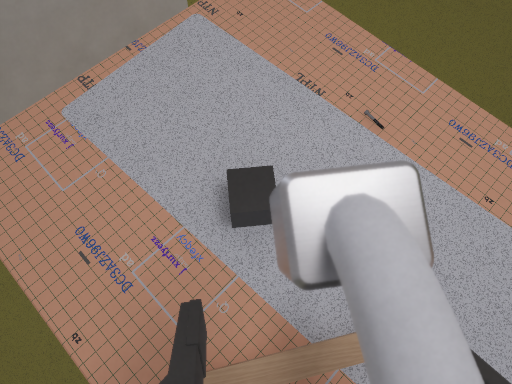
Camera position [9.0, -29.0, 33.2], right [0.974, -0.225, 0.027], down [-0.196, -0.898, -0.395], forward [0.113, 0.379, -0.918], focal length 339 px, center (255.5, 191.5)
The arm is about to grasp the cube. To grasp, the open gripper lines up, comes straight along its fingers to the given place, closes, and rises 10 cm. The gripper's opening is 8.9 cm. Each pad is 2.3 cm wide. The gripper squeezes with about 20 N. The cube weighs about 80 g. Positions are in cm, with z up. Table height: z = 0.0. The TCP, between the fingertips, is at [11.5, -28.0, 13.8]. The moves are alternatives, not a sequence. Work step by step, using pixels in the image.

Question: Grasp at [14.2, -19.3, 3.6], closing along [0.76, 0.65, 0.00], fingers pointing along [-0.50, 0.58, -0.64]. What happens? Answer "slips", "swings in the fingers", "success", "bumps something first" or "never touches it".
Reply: Open fingertips: [249, 250] and [304, 178]
Their height above the table: 3.6 cm
Way in: clear.
The fingers overlap it by 0.5 cm from their tips.
They meet a corner or a slope.
That's too steep for friction to hold.
Answer: slips

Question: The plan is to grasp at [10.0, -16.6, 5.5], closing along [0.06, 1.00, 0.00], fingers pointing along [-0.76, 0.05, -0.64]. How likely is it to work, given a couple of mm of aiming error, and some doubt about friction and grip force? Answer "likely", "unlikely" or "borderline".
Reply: Open fingertips: [221, 145] and [234, 235]
Their height above the table: 5.5 cm
Way in: clear.
Between the pads: nothing. They close 0.3 cm to the side of it.
Answer: unlikely

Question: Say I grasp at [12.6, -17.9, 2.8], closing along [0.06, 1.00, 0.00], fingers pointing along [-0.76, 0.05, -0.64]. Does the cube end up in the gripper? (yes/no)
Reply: Open fingertips: [250, 164] and [266, 250]
Their height above the table: 2.8 cm
Way in: clear.
The fingers overlap it by 2.5 cm from their tips.
Width at the pads: 4.4 cm
Once gripped, the pads press on it head-on.
Weight: about 80 g
Center of mass: [251, 197]
The pads can hold that.
Answer: yes

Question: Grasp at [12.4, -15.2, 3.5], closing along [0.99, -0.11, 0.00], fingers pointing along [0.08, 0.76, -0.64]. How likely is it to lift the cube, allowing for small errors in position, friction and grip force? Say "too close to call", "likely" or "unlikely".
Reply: Open fingertips: [204, 181] and [295, 173]
Their height above the table: 3.5 cm
Way in: clear.
The fingers overlap it by 2.8 cm from their tips.
Width at the pads: 4.4 cm
Once gripped, the pads press on it head-on.
Weight: about 80 g
Center of mass: [251, 197]
The pads can hold that.
Answer: likely

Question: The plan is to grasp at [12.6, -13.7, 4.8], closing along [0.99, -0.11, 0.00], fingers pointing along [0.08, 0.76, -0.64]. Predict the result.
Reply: Open fingertips: [201, 162] and [294, 153]
Their height above the table: 4.8 cm
Way in: clear.
The fingers overlap it by 0.8 cm from their tips.
Width at the pads: 4.4 cm
Once gripped, the pads press on it head-on.
Weight: about 80 g
Center of mass: [251, 197]
The pads can hold that.
Answer: It's held firmly, and lifts cleanly.

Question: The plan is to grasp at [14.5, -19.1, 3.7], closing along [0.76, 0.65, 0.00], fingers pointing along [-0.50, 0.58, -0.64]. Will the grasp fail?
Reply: Open fingertips: [252, 247] and [307, 175]
Their height above the table: 3.7 cm
Way in: clear.
The fingers overlap it by 0.4 cm from their tips.
They meet a corner or a slope.
That's too steep for friction to hold.
Answer: Yes

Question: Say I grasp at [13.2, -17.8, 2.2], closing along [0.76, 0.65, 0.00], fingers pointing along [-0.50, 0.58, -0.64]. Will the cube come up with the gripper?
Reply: Open fingertips: [235, 240] and [289, 173]
Their height above the table: 2.2 cm
Way in: clear.
The fingers overlap it by 2.7 cm from their tips.
They meet a corner or a slope.
That's too steep for friction to hold.
Answer: No
